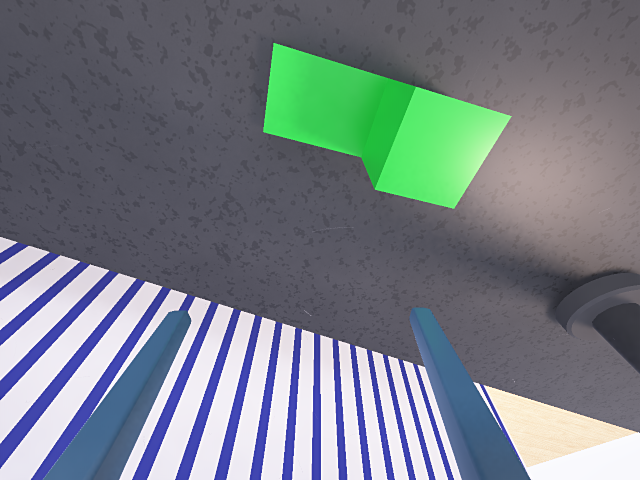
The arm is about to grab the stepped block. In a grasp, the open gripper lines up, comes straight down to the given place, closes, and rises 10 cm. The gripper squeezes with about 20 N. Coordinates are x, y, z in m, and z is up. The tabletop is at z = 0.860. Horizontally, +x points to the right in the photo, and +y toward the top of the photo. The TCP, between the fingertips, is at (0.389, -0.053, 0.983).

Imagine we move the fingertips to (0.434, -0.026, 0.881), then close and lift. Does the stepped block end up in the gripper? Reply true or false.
false

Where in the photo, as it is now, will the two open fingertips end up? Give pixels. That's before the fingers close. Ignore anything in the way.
(303, 171) and (440, 169)

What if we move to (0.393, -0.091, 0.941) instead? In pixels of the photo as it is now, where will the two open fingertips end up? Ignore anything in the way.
(239, 300) and (385, 299)

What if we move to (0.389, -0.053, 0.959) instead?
(209, 276) and (396, 274)

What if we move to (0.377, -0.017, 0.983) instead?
(125, 251) and (395, 247)

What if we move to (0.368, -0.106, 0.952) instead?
(201, 328) and (347, 327)

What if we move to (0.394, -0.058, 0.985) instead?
(203, 326) and (420, 324)

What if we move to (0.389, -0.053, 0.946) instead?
(217, 259) and (390, 257)

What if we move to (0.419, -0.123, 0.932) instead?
(284, 320) and (411, 319)

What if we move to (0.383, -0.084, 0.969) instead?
(206, 331) and (379, 329)
